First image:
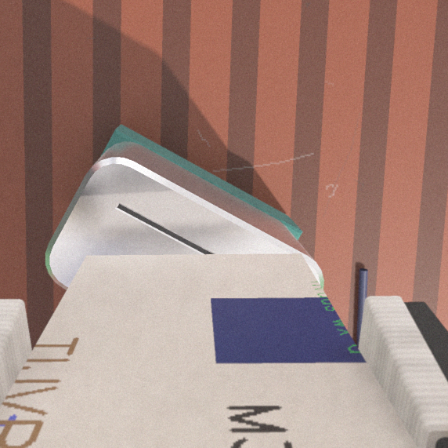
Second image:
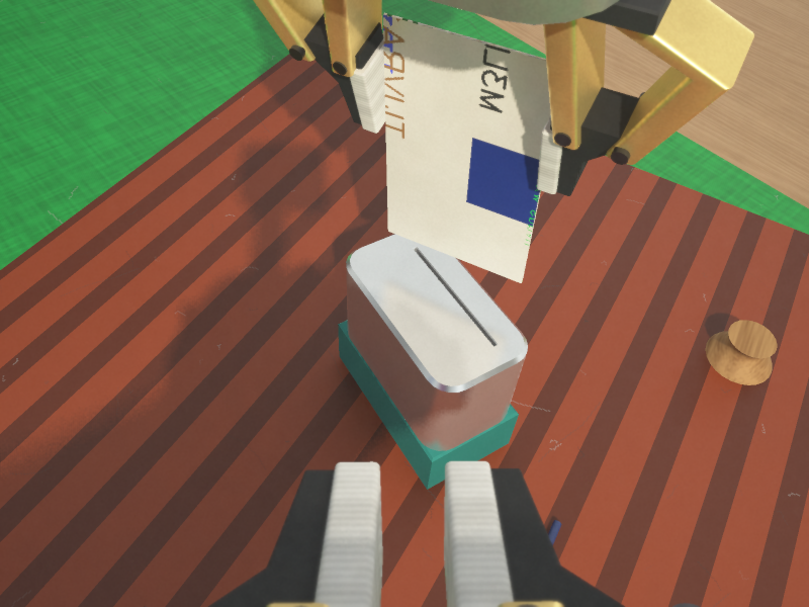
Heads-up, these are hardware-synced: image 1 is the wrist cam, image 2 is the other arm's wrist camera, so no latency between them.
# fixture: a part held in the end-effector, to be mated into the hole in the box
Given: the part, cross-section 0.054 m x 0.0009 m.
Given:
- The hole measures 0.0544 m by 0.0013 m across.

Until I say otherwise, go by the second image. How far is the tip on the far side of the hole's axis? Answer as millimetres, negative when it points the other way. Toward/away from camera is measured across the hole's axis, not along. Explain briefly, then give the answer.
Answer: The second image: tip at (453, 256), hole at (452, 293)
The first image: tip at (193, 255), hole at (203, 251)
Let g be the gap along the axis, d the offset away from the second image's camera, and s the offset to the right in the second image
s ≈ -2.1 mm
In the second image it looks 13.6 mm out along the axis: 0.65 g + 0.76 d = 13.6
In the first image it looks 0.5 mm out along the axis: 0.29 g - 0.95 d - 0.13 s = 0.5
Solving: g = 15.6 mm, d = 4.5 mm
Answer: 4.5
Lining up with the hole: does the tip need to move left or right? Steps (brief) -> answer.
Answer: Tip at (453, 256), hole at (452, 293)
Gap along the axis ≈ 15.6 mm
Pushed straight in, it lands at (448, 283)
Its miss has a component of 5.7 px left
Scale that way ≈ 2.64 px/mm
Offset = 5.7 / 2.64 = 2.2 mm
Answer: right
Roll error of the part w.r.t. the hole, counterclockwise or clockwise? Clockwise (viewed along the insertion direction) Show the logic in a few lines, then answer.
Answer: Across its tip, its midline runs from (391, 232) to (518, 281)
Matched to the hole, that would run from (415, 214) to (494, 302)
So it's rolled about 30° counterclockwise
Answer: counterclockwise
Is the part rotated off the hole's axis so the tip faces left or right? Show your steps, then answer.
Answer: Tip at (453, 256)
50 mm back along its center line: (462, 145)
If it were straight, that would be at (470, 146)
The difference has a component of 7.9 px left
At about 3.24 px/mm, that's 7.9 / 3.24 = 2.4 mm
Its tail end leans asin(2.4 / 50) = 3° that way, so its tip points right
Answer: right
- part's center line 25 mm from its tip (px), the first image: (194, 294)
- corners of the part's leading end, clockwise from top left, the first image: (92, 255), (295, 253), (295, 256), (92, 258)
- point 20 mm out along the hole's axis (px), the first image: (209, 275)
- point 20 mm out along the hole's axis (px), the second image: (458, 257)
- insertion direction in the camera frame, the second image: [-0.05, 0.63, 0.78]
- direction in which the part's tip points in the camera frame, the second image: [0.00, 0.63, 0.78]
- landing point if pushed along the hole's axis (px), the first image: (191, 239)
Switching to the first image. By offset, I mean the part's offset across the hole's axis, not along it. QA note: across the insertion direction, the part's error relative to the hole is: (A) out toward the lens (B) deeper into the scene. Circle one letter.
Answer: A
